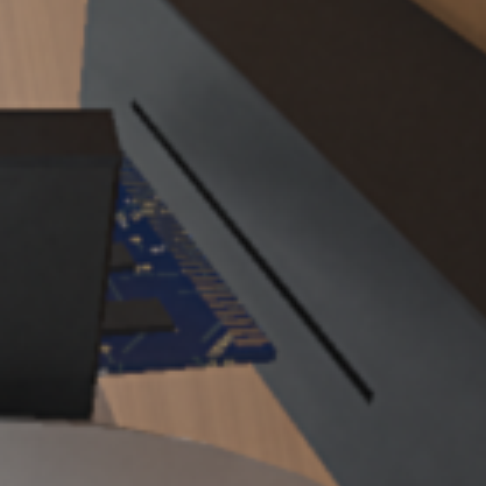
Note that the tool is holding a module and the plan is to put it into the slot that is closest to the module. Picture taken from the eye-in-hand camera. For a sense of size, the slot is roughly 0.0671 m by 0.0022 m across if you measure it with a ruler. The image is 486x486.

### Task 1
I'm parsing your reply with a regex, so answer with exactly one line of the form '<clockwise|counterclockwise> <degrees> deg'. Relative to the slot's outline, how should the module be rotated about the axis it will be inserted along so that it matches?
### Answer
clockwise 12 deg
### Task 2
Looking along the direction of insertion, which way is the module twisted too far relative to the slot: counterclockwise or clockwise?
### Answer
counterclockwise
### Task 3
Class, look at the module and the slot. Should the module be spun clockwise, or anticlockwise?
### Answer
clockwise
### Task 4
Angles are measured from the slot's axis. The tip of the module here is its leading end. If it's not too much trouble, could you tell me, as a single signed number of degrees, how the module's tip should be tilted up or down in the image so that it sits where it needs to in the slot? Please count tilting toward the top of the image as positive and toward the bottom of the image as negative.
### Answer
+7°
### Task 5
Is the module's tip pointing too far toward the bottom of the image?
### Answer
Yes
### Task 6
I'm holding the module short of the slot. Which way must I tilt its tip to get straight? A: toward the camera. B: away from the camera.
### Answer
B
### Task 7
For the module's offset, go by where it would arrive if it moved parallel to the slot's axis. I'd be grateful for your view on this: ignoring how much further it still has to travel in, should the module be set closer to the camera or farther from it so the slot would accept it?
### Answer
farther
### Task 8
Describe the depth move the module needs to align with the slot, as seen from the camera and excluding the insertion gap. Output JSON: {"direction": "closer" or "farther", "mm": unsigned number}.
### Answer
{"direction": "farther", "mm": 2}
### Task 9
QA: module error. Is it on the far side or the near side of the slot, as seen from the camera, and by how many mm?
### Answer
Near side, 2 mm
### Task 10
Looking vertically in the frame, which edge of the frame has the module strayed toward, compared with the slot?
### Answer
The top edge
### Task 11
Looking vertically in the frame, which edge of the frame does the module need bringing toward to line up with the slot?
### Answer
The bottom edge
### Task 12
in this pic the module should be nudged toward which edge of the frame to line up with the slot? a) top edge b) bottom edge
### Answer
b
